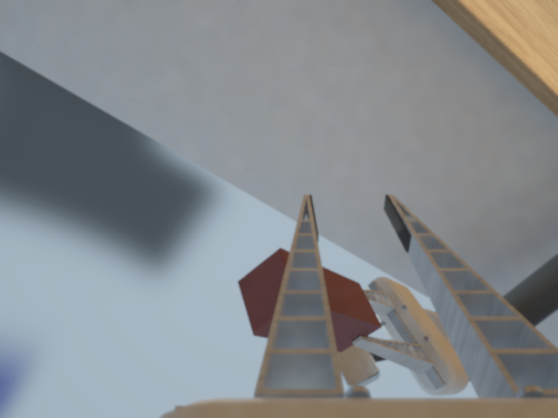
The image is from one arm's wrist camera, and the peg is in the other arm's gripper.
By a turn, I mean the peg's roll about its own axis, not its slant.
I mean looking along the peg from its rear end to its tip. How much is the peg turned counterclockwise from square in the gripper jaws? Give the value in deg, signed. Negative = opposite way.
5
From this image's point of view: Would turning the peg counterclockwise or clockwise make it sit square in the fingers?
Counterclockwise
